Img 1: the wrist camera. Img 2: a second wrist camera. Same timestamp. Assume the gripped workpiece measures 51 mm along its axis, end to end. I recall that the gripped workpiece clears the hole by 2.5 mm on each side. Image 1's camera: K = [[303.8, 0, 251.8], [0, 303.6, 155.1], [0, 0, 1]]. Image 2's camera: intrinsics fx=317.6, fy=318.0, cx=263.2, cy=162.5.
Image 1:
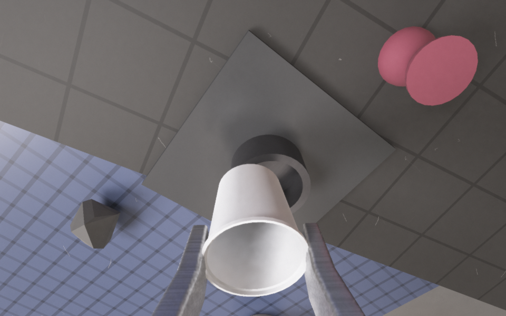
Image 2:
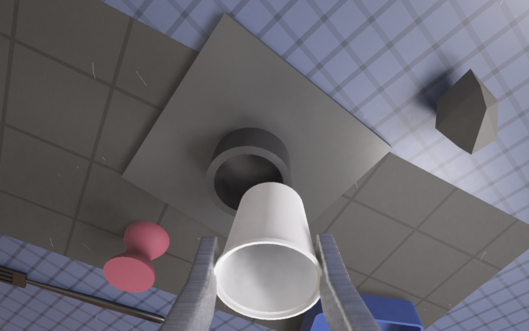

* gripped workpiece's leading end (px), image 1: [249, 190]
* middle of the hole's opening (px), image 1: [270, 189]
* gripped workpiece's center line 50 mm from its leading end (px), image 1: [255, 259]
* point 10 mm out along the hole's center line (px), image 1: [272, 198]
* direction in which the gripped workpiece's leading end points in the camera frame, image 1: [-0.06, -0.50, 0.87]
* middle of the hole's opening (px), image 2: [248, 185]
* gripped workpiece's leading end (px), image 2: [271, 209]
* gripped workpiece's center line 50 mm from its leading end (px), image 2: [268, 281]
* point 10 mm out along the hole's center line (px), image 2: [247, 194]
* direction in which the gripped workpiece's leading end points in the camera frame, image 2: [0.05, -0.48, 0.88]
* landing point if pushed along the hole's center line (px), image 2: [271, 196]
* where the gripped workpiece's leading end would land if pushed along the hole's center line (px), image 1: [248, 178]
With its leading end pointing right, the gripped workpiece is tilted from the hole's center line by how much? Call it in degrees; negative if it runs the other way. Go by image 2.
1
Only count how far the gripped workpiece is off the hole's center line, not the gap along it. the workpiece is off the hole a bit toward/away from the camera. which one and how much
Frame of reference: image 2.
away, 7 mm
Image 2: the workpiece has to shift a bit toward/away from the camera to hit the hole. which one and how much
toward, 7 mm
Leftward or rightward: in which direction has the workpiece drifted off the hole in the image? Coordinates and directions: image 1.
Leftward
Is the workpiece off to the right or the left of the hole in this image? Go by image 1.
The left
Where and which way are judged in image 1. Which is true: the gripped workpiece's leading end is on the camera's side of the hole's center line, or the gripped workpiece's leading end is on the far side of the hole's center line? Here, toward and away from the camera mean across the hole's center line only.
camera's side
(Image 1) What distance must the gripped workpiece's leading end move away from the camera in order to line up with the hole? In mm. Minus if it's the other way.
9
